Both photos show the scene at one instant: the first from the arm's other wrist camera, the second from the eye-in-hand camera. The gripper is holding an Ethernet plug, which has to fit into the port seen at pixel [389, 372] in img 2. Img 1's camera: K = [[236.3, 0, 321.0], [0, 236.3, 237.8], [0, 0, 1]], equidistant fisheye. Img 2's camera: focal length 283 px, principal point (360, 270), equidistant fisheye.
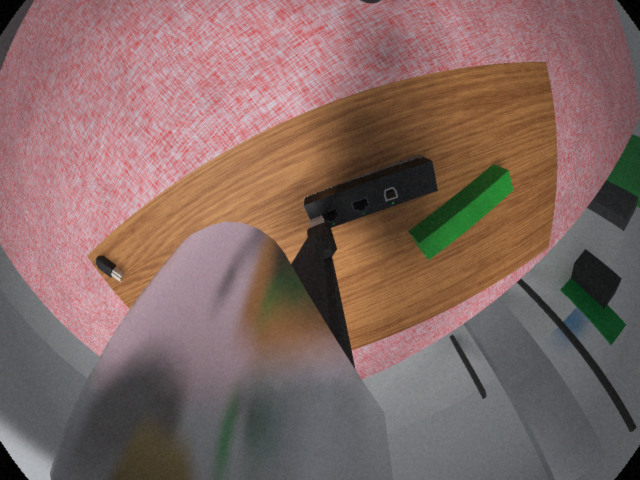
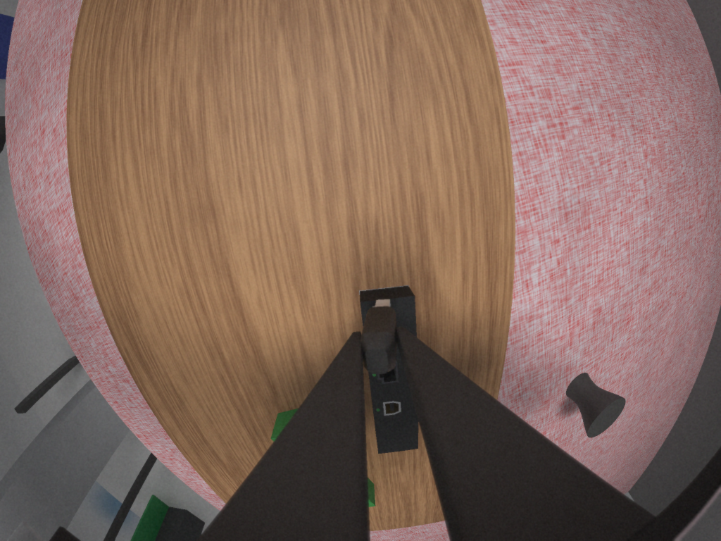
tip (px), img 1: (316, 220)
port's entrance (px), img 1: (360, 204)
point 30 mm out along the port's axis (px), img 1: (367, 220)
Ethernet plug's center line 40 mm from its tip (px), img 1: (323, 251)
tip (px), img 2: (384, 310)
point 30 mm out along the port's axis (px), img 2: (396, 407)
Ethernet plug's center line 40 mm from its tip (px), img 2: (377, 355)
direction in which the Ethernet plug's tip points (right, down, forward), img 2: [0.13, -0.30, 0.94]
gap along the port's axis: 1 mm
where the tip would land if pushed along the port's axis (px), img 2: (383, 309)
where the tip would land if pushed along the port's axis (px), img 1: (316, 220)
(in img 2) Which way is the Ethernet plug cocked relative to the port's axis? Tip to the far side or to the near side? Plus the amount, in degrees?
near side, 3 deg
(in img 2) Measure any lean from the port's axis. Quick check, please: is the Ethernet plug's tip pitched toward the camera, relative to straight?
Yes
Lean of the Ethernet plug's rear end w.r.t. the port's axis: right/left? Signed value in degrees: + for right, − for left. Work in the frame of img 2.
-9
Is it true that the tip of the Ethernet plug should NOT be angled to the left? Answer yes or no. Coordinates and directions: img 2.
no
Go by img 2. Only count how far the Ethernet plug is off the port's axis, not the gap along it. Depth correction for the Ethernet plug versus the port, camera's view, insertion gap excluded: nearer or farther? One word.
farther
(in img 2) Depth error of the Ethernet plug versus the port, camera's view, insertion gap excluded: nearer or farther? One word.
nearer
